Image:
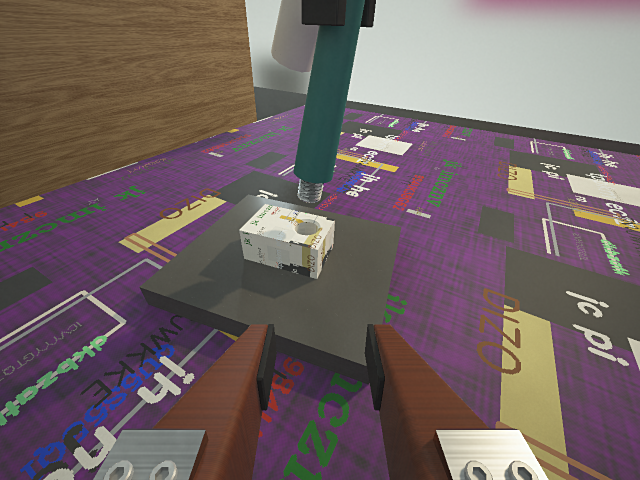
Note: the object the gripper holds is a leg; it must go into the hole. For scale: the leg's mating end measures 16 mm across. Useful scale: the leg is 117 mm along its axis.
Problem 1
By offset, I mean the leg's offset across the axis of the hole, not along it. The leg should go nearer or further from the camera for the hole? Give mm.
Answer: Nearer, 2 mm.
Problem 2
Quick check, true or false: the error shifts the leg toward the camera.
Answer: False
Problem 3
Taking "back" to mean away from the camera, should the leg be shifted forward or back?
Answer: forward
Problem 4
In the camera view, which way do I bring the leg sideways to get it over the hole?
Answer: To the left
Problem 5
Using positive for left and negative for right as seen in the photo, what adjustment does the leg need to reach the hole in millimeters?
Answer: +2 mm
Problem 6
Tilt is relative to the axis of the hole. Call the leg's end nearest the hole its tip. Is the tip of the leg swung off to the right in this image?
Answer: No.
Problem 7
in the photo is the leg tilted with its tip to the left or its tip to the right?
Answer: left
